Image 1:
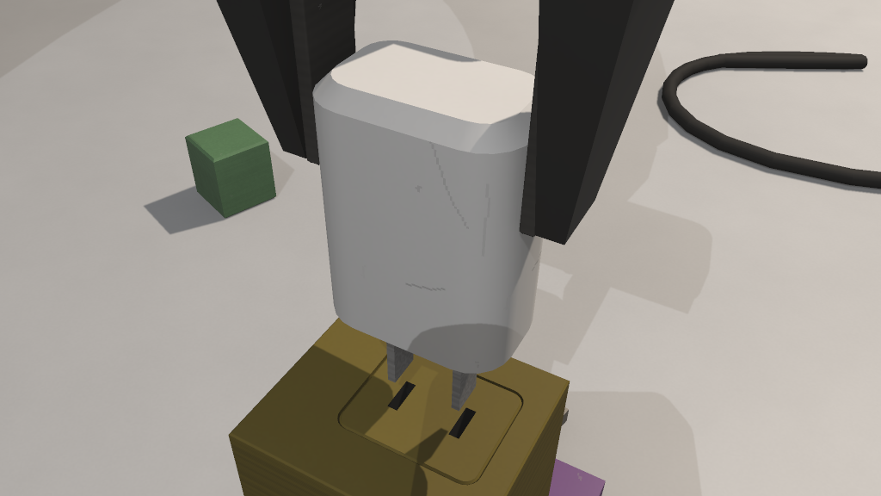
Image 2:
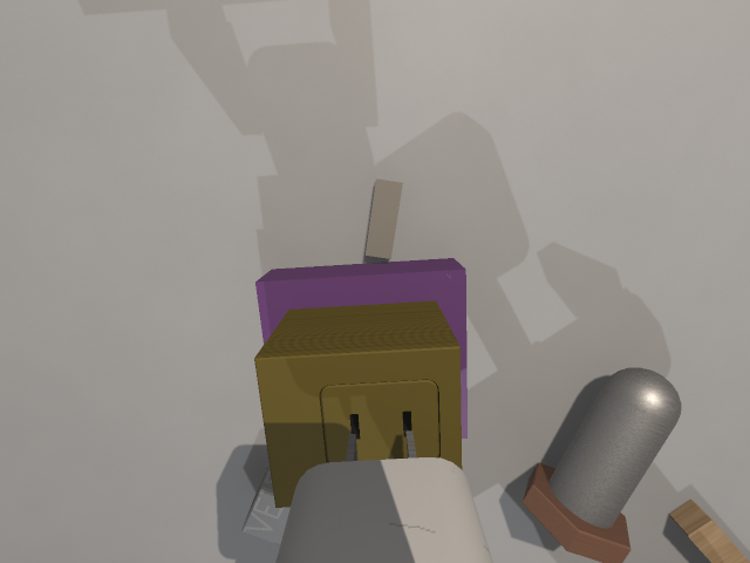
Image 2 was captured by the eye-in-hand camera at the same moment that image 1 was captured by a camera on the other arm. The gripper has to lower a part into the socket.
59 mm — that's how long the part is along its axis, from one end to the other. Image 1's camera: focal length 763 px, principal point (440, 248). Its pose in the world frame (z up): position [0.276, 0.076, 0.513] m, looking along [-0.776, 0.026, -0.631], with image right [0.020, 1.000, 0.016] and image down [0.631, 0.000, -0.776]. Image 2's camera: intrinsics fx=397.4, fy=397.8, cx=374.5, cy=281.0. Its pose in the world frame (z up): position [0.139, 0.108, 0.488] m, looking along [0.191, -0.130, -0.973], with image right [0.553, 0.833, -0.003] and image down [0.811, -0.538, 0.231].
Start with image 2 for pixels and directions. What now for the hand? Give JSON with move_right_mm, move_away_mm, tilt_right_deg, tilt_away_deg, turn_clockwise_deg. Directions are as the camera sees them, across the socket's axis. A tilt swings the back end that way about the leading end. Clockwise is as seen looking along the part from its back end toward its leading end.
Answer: {"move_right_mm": 0.0, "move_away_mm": -0.1, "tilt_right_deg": 0, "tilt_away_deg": 0, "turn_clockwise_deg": 0}
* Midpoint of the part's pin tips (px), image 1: (431, 384)
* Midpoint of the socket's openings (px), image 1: (431, 409)
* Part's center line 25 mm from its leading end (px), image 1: (433, 277)
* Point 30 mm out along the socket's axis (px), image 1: (433, 286)
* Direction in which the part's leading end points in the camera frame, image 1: [-0.02, 0.78, 0.63]
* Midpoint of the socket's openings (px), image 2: (381, 425)
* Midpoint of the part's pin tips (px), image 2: (381, 443)
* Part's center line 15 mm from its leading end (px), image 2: (382, 493)
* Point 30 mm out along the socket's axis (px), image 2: (383, 529)
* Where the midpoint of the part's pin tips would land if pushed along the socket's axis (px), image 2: (381, 425)
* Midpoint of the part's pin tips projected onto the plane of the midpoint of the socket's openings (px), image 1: (431, 409)
